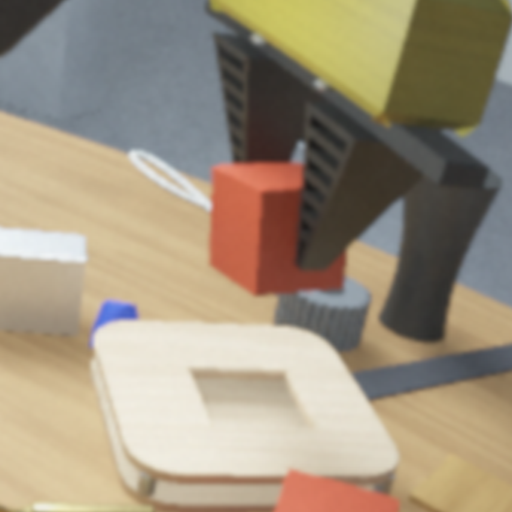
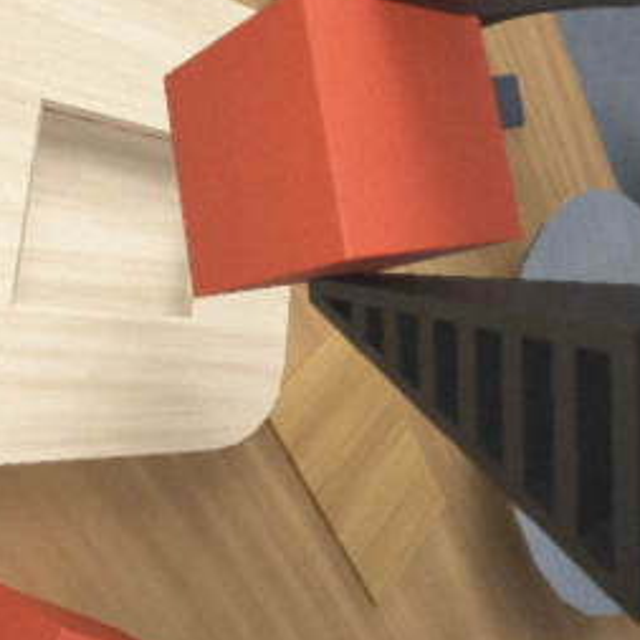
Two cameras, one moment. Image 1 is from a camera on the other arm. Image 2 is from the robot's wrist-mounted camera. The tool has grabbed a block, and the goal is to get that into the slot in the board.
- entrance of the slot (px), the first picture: (252, 396)
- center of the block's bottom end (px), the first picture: (275, 276)
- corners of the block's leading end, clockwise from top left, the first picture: (208, 265), (293, 257), (344, 288), (254, 297)
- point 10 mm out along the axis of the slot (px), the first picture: (258, 367)
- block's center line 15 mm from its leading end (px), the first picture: (278, 225)
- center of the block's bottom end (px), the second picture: (270, 182)
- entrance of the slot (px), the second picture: (125, 217)
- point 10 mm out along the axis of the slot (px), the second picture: (156, 213)
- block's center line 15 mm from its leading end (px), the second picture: (340, 154)
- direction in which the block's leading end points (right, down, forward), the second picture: [-0.67, 0.23, 0.70]
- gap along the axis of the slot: 38.7 mm
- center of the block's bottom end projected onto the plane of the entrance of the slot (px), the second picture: (126, 206)
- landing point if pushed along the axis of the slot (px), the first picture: (250, 393)

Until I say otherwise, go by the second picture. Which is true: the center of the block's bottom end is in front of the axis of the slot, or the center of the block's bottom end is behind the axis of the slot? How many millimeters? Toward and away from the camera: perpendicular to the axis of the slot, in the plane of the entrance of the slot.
behind, 0.5 mm

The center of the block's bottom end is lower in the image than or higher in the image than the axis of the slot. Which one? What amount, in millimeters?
higher, 1.9 mm

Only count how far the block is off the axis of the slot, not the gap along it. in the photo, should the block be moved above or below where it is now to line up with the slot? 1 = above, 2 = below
2

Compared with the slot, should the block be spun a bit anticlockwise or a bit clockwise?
clockwise

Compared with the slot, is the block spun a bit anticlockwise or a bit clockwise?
anticlockwise

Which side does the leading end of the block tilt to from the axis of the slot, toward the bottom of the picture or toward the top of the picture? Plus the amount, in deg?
down, 7.9°

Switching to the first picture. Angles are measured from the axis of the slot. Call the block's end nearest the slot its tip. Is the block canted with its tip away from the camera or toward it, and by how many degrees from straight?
Tip toward the camera, 4.6°

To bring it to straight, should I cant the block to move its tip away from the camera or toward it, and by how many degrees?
Tip away from the camera, 4.6°
